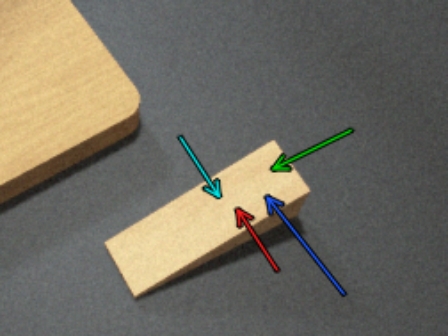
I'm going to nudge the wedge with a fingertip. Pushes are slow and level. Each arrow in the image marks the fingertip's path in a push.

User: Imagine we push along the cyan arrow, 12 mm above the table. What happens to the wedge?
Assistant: It slides along with almost no turn.
